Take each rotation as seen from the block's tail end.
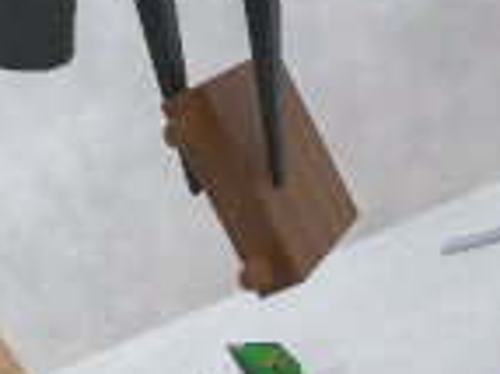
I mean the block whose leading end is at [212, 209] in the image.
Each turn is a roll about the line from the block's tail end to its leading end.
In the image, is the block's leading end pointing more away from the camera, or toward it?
toward

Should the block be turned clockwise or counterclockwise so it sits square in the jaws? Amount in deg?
20 degrees counterclockwise
